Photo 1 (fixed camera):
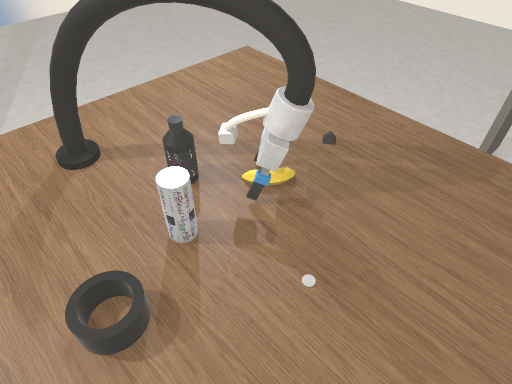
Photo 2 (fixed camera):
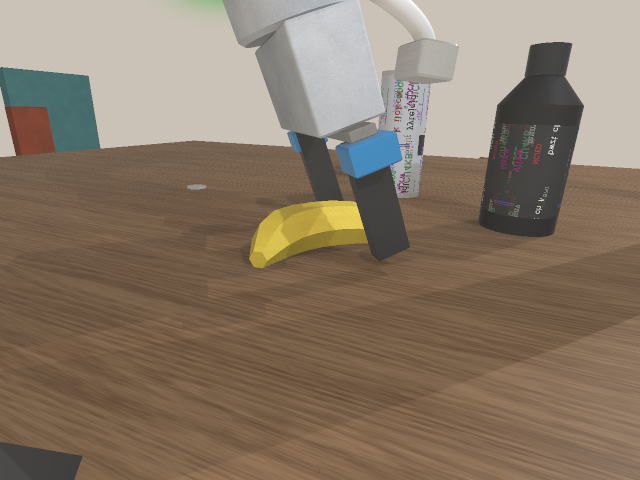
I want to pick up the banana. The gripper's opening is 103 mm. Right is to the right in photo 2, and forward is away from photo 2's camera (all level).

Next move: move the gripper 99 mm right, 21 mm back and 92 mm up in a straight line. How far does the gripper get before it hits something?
All the way
